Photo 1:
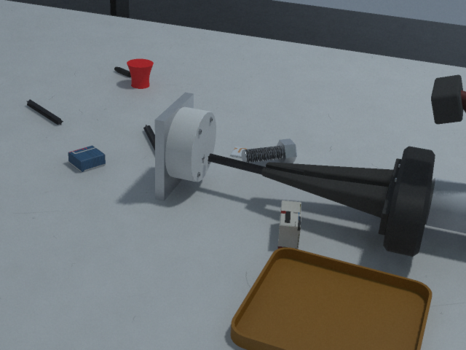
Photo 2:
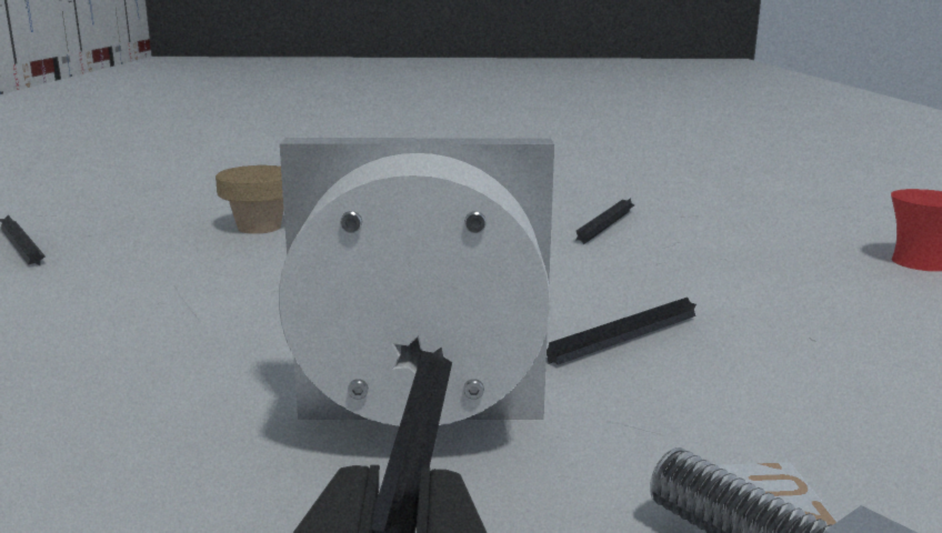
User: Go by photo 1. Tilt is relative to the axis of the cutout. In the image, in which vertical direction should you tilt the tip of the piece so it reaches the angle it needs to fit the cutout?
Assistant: Down
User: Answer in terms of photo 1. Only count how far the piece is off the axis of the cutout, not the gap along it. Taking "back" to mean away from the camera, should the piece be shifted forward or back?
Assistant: forward
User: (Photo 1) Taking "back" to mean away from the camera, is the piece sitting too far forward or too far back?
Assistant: too far back
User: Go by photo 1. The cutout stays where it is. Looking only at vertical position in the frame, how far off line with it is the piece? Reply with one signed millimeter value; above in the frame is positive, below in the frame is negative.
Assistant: +3.6 mm
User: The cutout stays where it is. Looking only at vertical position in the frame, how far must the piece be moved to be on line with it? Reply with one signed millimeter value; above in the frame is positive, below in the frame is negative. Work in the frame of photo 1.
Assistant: -3.6 mm
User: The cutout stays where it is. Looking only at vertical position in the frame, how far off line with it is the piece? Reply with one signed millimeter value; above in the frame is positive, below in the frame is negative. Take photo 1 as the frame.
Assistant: +3.6 mm
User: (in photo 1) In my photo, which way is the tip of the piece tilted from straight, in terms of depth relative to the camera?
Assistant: Away from the camera
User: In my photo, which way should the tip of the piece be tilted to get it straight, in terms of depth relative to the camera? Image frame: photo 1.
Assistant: Toward the camera
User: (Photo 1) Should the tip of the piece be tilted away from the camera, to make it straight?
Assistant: No
